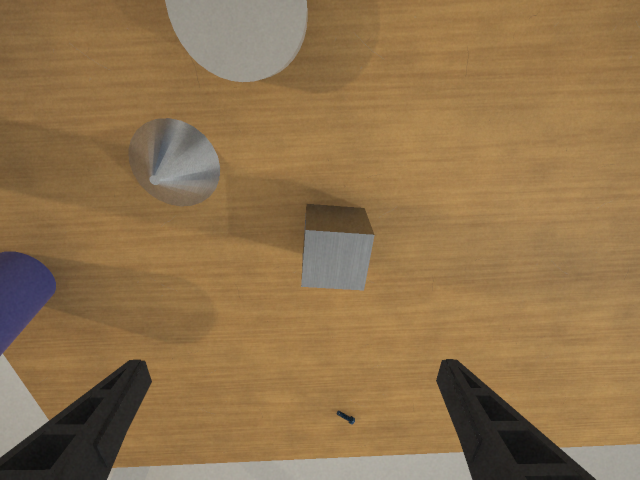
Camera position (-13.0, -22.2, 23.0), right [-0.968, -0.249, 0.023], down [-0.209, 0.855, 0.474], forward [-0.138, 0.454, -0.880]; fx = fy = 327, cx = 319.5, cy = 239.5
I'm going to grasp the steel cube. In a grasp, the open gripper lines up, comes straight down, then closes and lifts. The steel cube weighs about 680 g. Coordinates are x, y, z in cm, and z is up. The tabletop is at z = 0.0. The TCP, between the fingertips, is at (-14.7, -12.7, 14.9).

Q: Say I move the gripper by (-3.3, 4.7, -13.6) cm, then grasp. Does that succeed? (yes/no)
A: no
